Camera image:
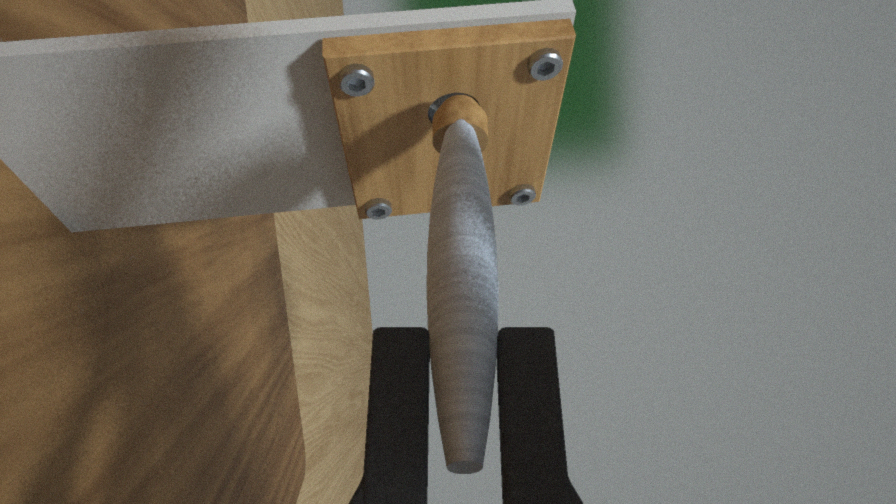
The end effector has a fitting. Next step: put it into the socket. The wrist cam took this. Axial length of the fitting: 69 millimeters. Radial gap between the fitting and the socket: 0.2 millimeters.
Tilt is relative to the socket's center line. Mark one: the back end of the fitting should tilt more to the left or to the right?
right
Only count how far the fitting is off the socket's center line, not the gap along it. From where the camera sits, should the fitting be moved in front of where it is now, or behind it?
behind
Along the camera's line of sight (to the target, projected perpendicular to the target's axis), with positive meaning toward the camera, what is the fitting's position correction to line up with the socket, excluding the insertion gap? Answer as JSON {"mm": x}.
{"mm": -5.2}
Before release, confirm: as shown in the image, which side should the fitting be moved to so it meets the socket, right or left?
Left
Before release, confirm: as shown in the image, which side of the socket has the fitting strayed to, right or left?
Right
